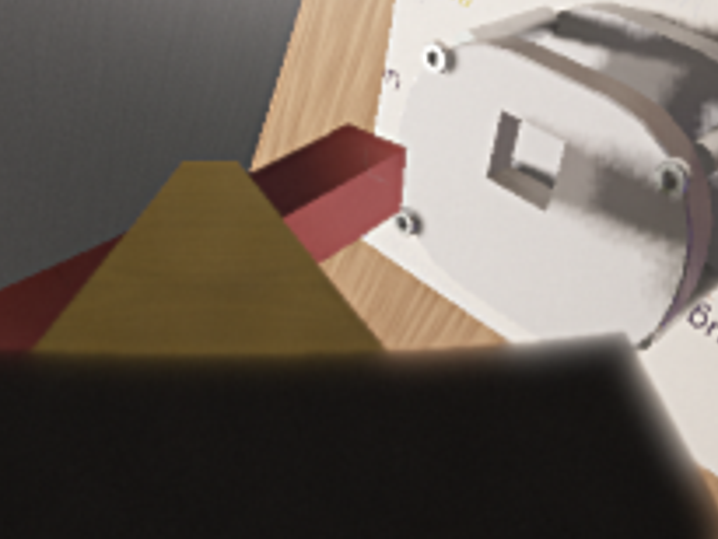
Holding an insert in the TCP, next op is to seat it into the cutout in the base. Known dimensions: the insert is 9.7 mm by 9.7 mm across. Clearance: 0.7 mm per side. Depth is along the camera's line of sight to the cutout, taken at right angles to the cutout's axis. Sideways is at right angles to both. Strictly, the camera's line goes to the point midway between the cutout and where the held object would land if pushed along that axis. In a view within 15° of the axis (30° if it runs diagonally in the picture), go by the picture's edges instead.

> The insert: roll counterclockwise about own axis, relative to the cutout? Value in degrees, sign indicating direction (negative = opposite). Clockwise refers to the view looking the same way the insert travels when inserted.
4
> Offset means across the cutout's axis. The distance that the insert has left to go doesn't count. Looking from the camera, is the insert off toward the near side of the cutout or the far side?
Far side
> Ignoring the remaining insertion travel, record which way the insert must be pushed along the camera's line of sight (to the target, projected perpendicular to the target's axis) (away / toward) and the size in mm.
Toward, 8.5 mm
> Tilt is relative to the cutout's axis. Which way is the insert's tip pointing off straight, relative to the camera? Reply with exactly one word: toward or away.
away
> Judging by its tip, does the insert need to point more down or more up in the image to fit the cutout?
down
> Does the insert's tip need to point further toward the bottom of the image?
Yes
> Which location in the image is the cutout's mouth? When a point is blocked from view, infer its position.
x=524, y=161
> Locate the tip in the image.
x=374, y=167
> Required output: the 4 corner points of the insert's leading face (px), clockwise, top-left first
x=347, y=123, x=407, y=147, x=401, y=212, x=343, y=186
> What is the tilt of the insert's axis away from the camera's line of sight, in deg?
45°
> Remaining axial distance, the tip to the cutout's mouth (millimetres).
17.7 mm
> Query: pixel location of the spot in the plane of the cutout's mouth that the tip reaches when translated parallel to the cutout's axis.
x=462, y=132
